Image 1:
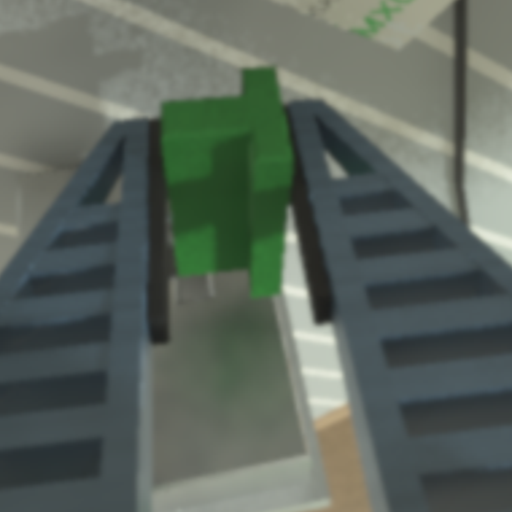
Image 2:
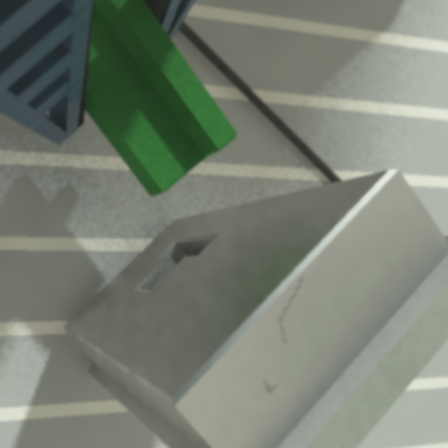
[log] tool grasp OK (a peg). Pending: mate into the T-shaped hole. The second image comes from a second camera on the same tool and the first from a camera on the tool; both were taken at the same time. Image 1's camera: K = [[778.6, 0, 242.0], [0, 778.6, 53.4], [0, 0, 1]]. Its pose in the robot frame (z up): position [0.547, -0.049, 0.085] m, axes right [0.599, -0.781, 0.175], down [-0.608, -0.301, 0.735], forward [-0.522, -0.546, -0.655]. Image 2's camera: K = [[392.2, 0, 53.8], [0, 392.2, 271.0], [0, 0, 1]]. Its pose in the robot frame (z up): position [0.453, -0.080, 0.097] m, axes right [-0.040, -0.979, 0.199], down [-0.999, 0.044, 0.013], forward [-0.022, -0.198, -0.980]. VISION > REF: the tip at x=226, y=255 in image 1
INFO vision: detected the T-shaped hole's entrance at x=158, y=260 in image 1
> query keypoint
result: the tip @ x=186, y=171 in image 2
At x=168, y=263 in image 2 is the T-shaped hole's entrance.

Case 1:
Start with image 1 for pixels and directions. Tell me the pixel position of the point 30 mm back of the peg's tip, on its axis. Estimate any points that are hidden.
x=223, y=130
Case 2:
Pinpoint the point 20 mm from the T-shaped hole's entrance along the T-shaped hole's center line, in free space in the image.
x=141, y=196
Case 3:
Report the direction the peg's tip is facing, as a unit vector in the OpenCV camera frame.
[0.00, 0.68, 0.73]
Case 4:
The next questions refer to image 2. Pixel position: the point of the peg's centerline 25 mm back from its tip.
x=102, y=56
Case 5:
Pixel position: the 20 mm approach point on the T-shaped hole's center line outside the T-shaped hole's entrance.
x=105, y=187
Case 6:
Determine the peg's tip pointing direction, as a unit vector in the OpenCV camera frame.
[0.63, 0.77, 0.11]
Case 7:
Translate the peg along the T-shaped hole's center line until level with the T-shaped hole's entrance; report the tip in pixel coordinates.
x=228, y=224
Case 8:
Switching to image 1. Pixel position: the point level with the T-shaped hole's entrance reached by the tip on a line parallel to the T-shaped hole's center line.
x=230, y=292
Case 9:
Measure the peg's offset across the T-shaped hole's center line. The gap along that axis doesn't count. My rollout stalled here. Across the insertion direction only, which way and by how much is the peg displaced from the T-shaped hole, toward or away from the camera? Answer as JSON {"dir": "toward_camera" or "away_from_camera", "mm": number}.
{"dir": "toward_camera", "mm": 8}
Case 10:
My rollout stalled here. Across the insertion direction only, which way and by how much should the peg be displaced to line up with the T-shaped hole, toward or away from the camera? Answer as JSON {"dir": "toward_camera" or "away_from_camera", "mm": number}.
{"dir": "away_from_camera", "mm": 8}
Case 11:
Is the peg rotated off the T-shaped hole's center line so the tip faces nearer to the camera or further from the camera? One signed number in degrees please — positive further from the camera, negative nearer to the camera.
-1
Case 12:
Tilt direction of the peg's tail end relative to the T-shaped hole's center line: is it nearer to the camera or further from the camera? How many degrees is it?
further, 1°
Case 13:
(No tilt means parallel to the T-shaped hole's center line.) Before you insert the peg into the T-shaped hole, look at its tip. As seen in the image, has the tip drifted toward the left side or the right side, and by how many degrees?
The left side, 3 degrees
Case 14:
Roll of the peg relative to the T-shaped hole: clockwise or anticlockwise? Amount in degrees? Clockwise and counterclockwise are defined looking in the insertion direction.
clockwise, 4°
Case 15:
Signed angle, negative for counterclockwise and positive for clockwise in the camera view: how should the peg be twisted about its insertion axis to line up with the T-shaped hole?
-4°
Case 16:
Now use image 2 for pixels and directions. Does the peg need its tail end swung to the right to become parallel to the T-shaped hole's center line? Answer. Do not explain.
no
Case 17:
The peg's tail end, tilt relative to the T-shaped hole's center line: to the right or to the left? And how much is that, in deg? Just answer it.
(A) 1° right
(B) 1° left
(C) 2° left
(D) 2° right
D
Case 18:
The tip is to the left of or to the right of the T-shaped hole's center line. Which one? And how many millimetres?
right, 13 mm
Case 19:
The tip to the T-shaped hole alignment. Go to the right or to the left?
left
